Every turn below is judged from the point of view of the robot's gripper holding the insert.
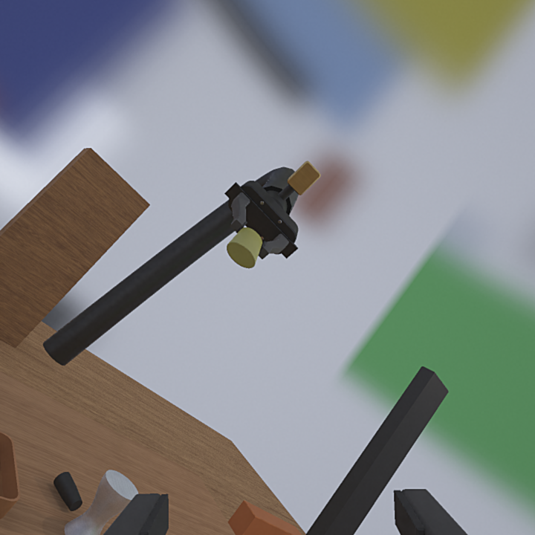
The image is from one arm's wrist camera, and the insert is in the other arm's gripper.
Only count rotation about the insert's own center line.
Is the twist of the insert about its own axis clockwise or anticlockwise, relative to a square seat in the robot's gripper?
Clockwise
